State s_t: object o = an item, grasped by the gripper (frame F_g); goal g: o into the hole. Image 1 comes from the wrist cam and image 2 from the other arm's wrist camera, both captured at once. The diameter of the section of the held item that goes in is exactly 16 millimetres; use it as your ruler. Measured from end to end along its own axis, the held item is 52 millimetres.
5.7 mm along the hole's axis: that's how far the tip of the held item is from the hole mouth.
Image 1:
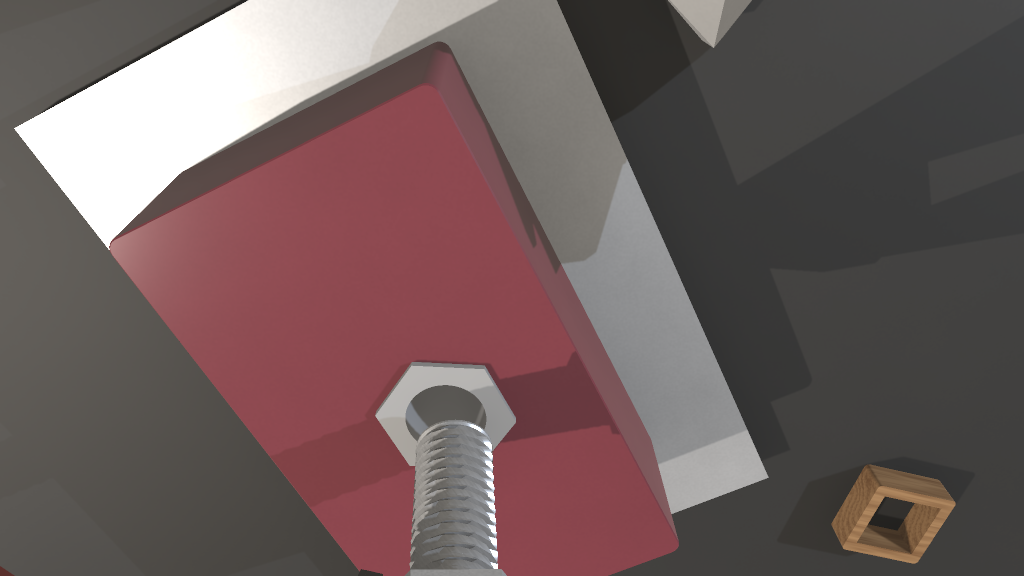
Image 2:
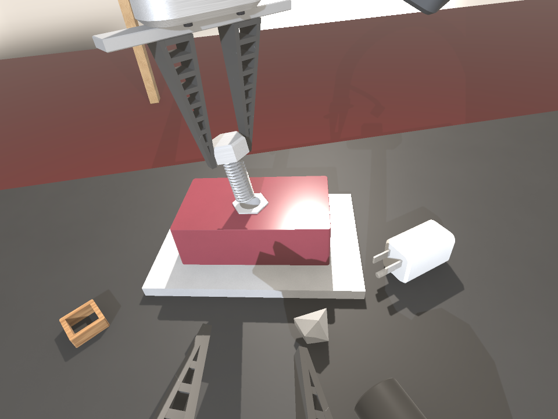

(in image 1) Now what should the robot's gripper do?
Tilt the item's rear end 2.9° to the left and 8.6° toward the viewer, pivoting on its tip. Shift the item 2 mm to the left and 2 mm toward the viewer. Then push it straight in.
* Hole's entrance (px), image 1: (445, 419)
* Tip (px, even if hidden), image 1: (454, 445)
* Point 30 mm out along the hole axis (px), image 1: (436, 519)
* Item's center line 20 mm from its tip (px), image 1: (454, 524)
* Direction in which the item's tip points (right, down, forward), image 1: [-0.06, -0.58, 0.81]
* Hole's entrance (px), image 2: (250, 202)
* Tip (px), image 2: (245, 197)
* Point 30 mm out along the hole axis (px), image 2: (245, 171)
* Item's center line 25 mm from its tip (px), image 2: (236, 170)
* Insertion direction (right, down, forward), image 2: [0.07, 0.78, 0.63]
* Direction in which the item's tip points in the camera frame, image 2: [0.22, 0.79, 0.58]
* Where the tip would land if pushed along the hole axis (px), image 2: (246, 203)
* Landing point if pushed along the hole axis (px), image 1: (455, 428)
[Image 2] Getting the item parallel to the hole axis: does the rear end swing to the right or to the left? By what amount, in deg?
8.1° right
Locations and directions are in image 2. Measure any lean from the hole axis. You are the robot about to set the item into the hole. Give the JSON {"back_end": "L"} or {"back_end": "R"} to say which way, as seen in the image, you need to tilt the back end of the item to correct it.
{"back_end": "R"}
